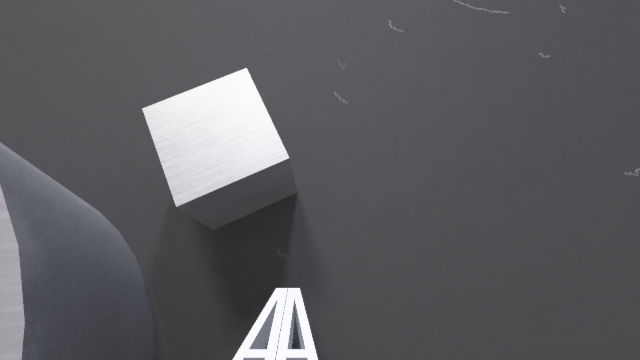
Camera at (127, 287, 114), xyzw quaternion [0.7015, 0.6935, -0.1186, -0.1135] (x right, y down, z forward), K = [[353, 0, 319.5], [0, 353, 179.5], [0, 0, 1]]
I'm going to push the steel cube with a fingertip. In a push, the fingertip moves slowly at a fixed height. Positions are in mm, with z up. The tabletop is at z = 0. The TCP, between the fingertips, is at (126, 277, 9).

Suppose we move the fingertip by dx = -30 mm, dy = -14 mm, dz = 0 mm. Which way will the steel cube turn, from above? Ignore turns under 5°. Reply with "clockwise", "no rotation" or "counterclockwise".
no rotation
